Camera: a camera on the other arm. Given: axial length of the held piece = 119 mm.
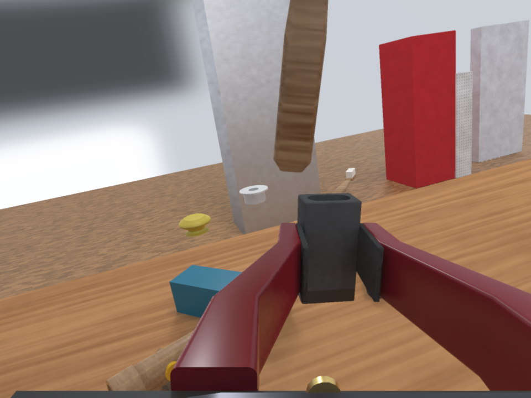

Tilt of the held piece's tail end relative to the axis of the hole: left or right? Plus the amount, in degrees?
4.9 degrees right
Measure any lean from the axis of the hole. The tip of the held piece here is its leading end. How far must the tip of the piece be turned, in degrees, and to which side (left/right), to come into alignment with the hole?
4.9 degrees, right
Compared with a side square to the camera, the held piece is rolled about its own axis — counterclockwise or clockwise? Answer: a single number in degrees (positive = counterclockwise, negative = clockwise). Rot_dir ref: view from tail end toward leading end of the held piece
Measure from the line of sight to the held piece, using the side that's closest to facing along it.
4.9
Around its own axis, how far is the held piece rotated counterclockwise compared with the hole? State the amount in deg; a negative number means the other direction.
-7.4
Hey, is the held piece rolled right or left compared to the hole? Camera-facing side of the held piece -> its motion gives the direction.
left
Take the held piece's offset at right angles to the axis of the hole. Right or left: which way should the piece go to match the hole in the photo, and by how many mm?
Right, 15 mm
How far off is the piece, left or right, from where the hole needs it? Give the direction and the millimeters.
15 mm left
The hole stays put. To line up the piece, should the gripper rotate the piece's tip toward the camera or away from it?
Rotate the tip 4.1° toward the camera.
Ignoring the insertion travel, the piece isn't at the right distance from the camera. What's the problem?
It's too close to the camera.
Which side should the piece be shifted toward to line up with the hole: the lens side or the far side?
the far side
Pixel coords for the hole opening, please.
(328, 197)
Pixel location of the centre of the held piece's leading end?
(291, 170)
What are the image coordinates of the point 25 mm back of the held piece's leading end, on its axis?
(298, 102)
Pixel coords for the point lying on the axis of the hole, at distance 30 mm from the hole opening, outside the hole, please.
(332, 118)
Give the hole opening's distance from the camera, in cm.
14.3 cm
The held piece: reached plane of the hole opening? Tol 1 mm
no
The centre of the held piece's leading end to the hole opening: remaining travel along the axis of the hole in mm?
11 mm
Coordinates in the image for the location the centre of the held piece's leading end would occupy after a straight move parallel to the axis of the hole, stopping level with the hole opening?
(290, 198)
